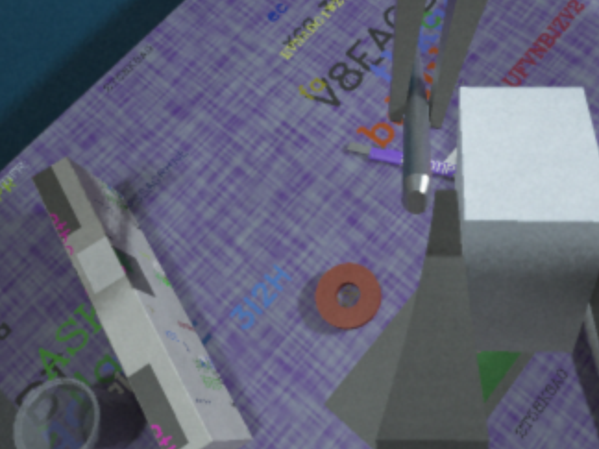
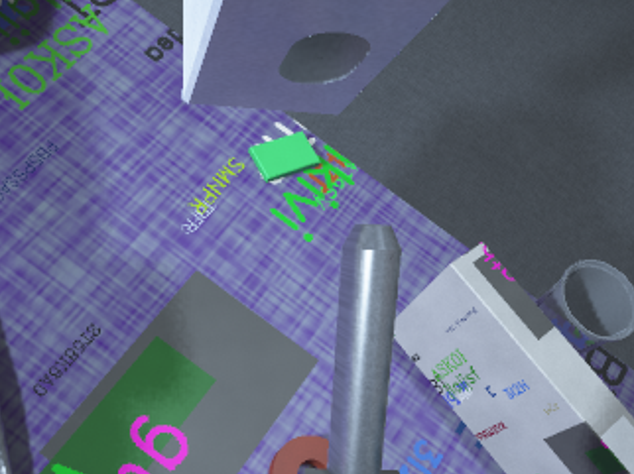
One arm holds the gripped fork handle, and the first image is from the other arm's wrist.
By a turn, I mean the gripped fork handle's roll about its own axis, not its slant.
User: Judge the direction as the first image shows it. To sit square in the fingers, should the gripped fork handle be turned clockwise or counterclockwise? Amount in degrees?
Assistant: 9° clockwise
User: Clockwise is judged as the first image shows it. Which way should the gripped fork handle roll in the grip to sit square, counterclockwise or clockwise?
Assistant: Clockwise
